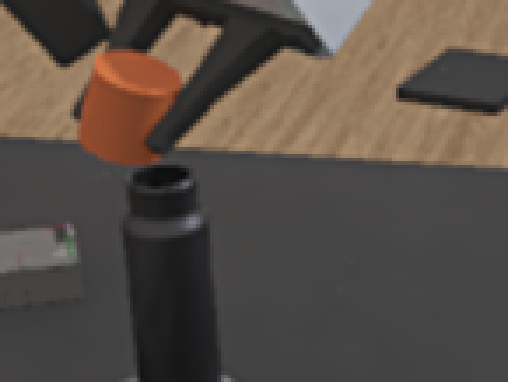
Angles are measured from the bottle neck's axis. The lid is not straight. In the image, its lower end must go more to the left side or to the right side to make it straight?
right

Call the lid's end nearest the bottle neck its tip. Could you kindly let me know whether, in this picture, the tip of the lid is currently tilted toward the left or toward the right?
The tip is tilted toward the left.

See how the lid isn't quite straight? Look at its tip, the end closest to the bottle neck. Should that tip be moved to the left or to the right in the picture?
Right

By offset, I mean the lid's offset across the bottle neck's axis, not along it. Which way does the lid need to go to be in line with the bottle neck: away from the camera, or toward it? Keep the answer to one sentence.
It needs to go away from the camera.

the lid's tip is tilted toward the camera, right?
no

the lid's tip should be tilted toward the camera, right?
yes

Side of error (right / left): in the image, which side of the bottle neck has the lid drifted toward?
Left
